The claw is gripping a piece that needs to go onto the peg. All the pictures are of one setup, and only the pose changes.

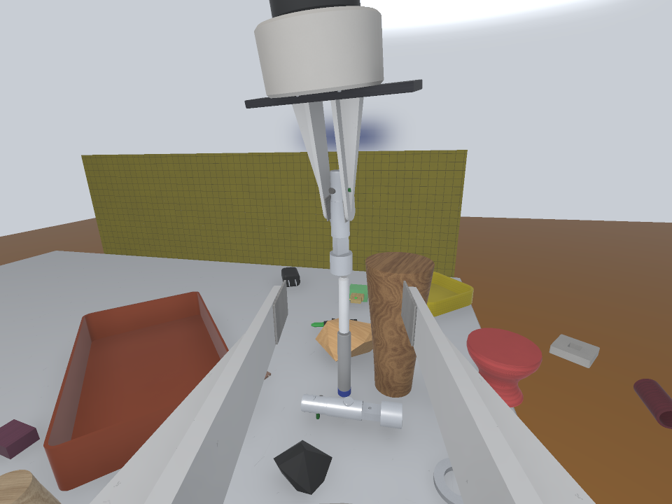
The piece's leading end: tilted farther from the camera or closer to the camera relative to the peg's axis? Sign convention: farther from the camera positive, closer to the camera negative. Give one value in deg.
4
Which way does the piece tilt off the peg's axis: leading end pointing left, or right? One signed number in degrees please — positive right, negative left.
1

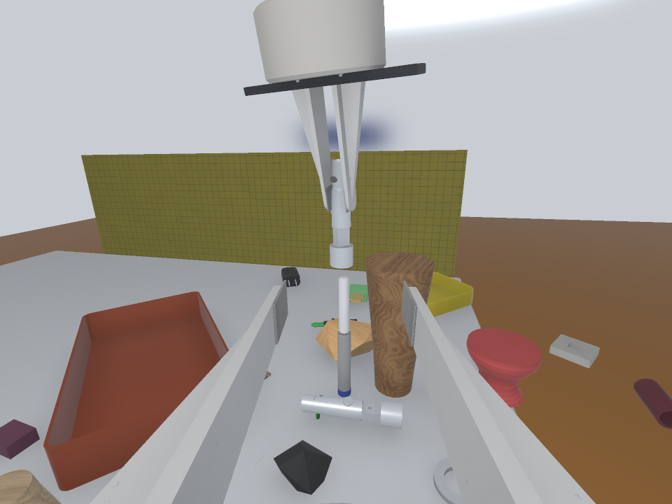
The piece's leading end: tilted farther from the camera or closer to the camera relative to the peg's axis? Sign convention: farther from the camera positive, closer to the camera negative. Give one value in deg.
0
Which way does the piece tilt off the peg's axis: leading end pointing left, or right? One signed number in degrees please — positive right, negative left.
0

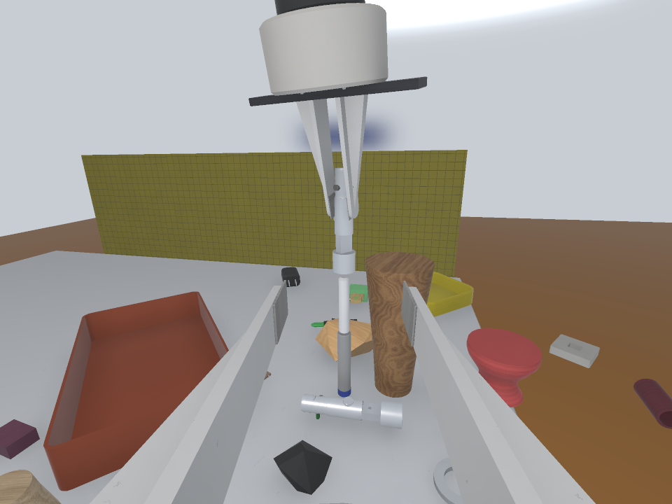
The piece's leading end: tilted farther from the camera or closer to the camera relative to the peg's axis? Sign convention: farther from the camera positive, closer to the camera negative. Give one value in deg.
0
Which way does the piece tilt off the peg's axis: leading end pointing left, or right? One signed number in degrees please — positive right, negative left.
0

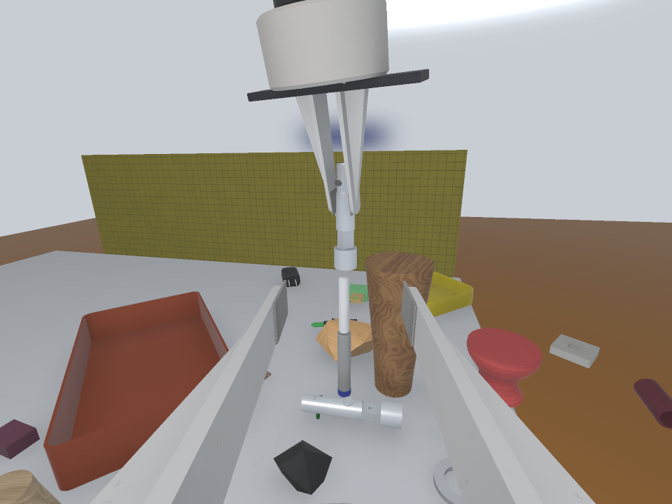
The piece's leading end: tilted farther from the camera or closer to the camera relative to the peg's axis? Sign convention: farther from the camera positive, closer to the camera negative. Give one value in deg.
0
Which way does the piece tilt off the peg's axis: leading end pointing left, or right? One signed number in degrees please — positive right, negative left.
0

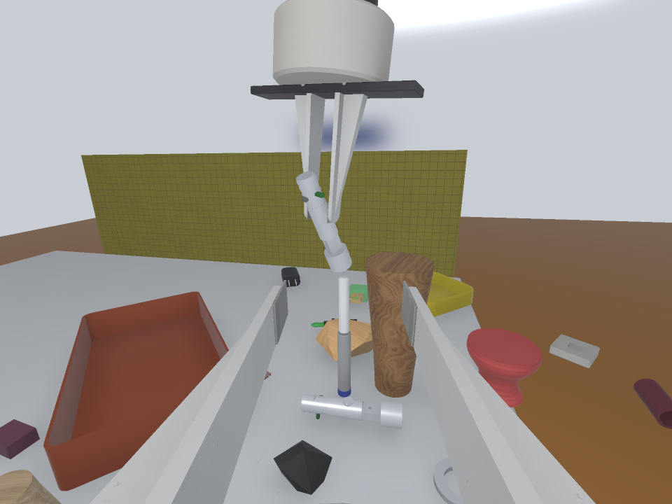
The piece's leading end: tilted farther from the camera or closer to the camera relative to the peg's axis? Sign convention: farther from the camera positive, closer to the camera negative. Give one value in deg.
20
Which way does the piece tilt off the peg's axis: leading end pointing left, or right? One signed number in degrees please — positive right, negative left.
17

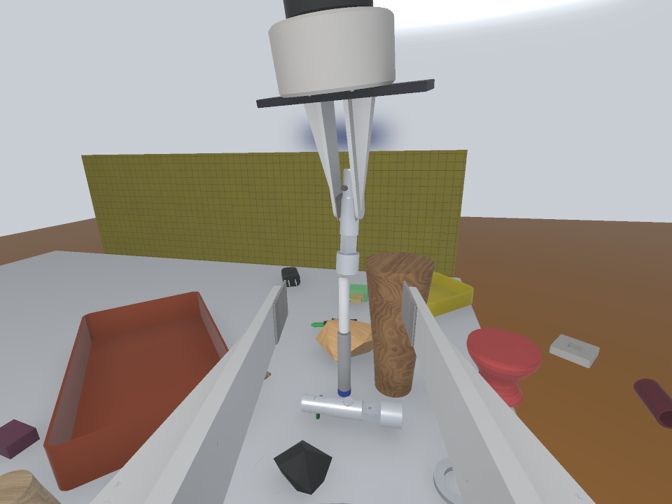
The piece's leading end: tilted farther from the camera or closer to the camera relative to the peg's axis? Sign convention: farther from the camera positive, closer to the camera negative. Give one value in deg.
-4
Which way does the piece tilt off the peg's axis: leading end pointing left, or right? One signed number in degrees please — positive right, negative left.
-3

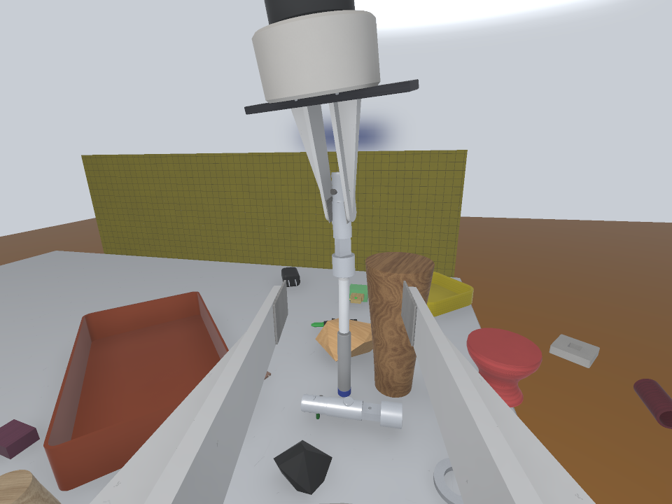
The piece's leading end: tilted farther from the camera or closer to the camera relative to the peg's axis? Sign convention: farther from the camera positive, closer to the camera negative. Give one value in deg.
-1
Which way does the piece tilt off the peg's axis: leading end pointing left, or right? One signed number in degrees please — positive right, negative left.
2

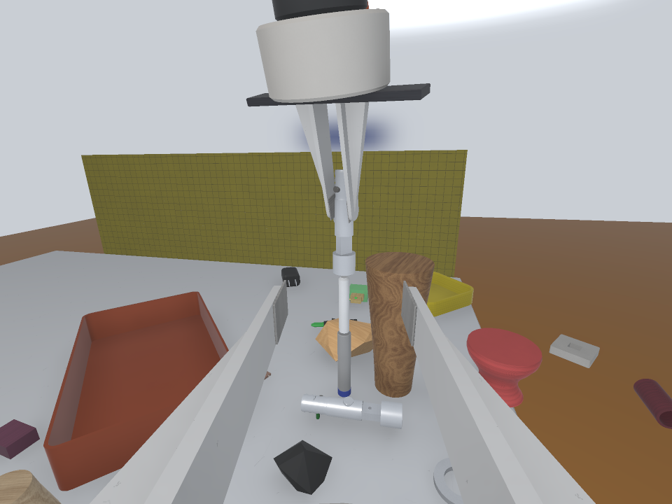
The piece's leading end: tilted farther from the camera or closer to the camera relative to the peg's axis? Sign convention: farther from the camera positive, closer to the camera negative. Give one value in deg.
0
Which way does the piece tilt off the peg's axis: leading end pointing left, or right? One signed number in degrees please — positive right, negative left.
0
